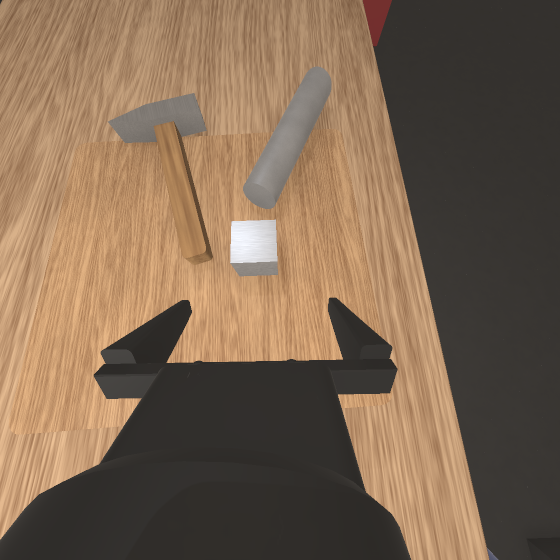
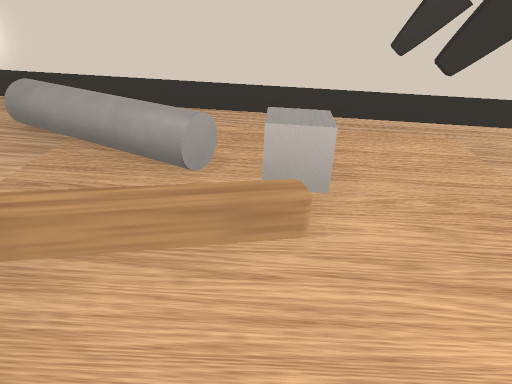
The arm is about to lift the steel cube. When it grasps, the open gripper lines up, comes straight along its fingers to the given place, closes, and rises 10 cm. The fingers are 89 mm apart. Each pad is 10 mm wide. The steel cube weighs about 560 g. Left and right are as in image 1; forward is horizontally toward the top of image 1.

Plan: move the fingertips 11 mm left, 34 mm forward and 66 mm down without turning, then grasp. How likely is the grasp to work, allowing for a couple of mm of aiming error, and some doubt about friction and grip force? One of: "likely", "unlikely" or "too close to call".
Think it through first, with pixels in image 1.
Open fingertips: (212, 281) and (300, 279)
Their height above the table: 12 mm
Way in: clear.
Between the pads: nothing. They close 6 mm to the side of it.
Answer: unlikely
